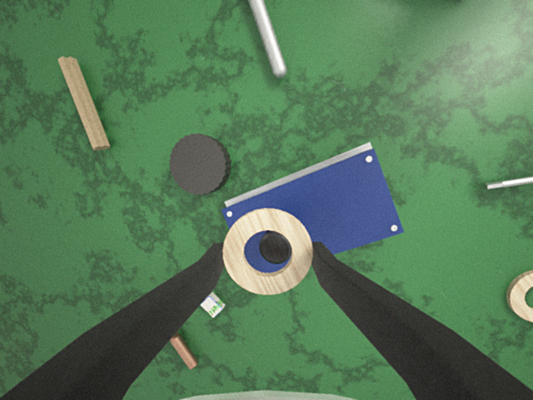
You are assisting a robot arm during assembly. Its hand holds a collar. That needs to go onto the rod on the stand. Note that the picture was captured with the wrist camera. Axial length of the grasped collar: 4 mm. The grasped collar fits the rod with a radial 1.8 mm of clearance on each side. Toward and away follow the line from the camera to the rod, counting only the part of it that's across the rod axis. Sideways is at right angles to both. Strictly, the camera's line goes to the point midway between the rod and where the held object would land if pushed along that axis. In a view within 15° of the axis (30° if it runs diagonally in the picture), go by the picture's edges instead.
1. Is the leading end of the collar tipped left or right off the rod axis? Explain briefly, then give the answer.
Leading end at (267, 250)
10 mm back along its center line: (267, 259)
If it were straight, that would be at (264, 258)
The difference has a component of 3.8 px right
At about 2.14 px/mm, that's 3.8 / 2.14 = 1.8 mm
Its tail end leans asin(1.8 / 10) = 10° that way, so its leading end points left
Final answer: Left
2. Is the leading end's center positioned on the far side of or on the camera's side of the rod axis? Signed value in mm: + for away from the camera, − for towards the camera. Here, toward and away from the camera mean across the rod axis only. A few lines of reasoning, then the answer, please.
Leading end at (267, 250), rod at (275, 249)
Gap along the axis ≈ 21.8 mm
Pushed straight on, it lands at (274, 238)
Its miss has a component of 9.7 px towards the camera
Scale that way ≈ 1.57 px/mm
Offset = 9.7 / 1.57 = 6.2 mm
Final answer: -6.2
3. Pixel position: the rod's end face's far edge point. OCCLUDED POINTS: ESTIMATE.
(269, 260)
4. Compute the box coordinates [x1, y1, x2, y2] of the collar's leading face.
[224, 208, 311, 290]
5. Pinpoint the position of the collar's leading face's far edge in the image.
(251, 287)
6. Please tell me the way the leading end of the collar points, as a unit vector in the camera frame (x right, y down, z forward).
[0.00, -0.19, 0.98]
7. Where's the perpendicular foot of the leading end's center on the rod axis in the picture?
(268, 263)
